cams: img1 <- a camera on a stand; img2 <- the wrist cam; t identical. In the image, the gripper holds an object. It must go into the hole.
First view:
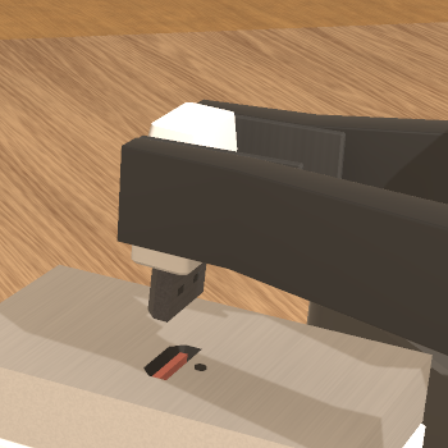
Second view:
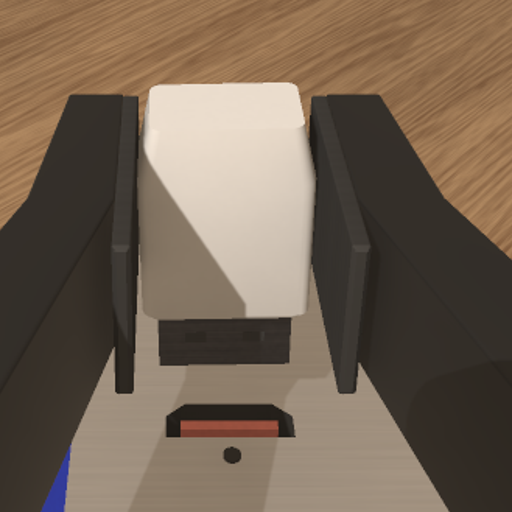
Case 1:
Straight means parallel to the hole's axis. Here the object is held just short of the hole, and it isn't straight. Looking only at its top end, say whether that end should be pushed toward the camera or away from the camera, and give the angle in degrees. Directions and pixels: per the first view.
Away from the camera, 2°
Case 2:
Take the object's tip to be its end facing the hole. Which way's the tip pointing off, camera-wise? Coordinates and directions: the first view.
Away from the camera.
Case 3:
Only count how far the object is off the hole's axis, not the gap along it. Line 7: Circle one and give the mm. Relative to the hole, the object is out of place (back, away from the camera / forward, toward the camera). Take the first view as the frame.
Forward, toward the camera, 0.9 mm
